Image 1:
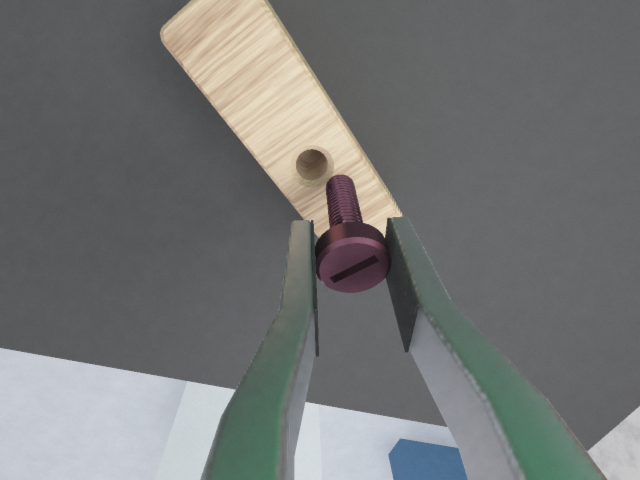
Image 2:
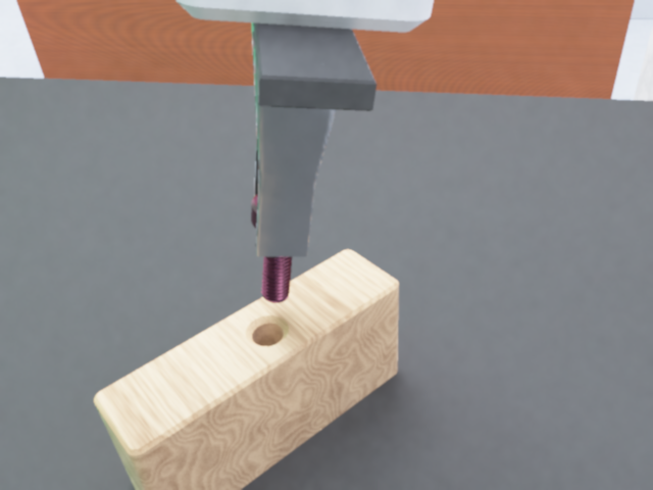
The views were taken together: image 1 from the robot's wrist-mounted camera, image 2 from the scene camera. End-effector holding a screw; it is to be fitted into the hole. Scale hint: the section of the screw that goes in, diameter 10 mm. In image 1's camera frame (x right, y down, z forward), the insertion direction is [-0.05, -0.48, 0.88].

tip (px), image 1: x=339, y=186
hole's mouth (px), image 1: x=312, y=166
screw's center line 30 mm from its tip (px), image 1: x=349, y=244
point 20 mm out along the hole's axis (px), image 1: x=313, y=188
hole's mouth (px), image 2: x=267, y=330
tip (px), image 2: x=275, y=294
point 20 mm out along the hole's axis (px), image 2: x=259, y=288
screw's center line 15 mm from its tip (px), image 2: x=277, y=261
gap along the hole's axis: 8.5 mm
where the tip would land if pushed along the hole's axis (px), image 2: x=278, y=311
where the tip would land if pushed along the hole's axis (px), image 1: x=337, y=177
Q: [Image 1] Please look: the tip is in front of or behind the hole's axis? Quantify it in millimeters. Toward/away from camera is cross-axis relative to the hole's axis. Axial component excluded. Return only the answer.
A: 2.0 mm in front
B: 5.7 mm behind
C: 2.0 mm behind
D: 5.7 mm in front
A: B
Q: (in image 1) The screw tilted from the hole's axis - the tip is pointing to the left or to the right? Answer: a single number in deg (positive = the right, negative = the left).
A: 2
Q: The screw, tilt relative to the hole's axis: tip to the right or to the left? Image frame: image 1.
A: right
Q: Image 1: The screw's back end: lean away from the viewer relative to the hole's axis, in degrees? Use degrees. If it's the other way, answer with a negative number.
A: 9
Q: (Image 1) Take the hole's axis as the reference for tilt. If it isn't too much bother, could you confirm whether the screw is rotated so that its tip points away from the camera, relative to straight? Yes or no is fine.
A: No
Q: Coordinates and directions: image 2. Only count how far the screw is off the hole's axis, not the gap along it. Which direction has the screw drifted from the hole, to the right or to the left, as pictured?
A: It has drifted to the right.
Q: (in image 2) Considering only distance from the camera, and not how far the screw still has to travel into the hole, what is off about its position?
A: It is too far from the camera
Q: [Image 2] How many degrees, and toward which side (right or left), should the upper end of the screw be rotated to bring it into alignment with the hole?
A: 9° to the left
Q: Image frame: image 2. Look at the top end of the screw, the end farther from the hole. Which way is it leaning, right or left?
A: Right
